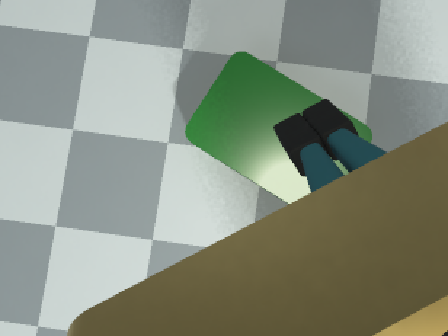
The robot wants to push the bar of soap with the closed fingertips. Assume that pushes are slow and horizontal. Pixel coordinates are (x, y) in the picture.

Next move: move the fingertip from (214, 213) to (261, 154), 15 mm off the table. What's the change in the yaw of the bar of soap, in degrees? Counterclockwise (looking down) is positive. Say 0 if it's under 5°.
0
